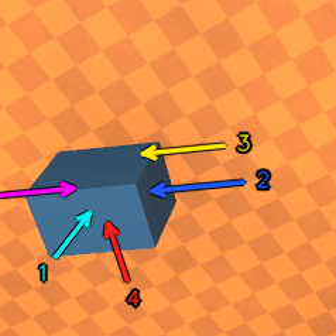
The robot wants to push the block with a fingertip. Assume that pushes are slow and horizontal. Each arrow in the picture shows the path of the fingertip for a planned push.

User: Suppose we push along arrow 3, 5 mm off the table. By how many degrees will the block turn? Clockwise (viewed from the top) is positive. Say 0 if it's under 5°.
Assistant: -9
